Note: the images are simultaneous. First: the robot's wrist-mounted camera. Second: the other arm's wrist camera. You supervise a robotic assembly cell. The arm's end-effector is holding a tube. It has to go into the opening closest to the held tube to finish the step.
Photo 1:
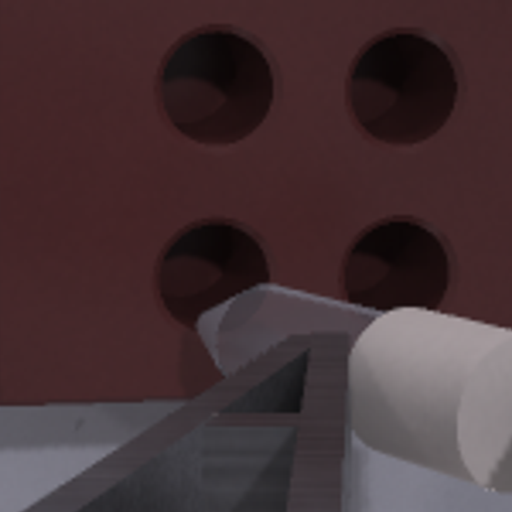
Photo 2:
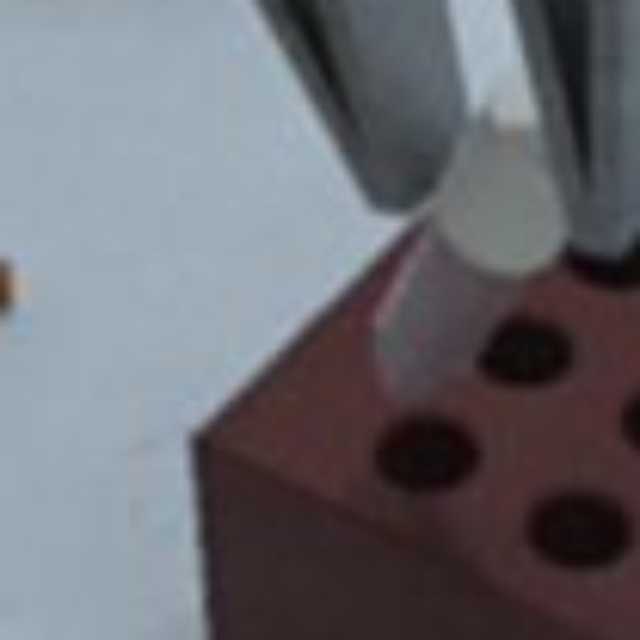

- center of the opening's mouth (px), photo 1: (215, 280)
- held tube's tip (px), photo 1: (208, 324)
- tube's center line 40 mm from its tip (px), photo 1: (501, 409)
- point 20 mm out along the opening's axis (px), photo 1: (261, 326)
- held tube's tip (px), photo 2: (393, 391)
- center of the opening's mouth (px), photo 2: (426, 449)
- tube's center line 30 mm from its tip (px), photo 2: (505, 204)
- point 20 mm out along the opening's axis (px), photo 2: (427, 297)
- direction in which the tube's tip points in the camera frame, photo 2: [-0.40, 0.41, 0.82]
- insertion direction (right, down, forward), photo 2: [-0.07, 0.59, 0.80]
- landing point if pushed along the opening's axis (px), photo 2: (394, 454)
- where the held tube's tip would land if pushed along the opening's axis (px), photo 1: (191, 305)
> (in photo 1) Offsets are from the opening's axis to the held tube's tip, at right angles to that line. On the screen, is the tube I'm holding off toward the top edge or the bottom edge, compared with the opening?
bottom
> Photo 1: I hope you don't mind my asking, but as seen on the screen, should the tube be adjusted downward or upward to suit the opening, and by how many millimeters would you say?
Upward, 2.2 mm
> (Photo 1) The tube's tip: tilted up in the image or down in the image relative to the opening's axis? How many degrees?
down, 1°
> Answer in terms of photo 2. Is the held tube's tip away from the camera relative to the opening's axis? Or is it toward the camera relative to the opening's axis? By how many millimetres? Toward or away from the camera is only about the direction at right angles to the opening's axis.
toward, 0.6 mm
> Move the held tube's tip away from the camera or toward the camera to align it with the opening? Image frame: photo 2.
away
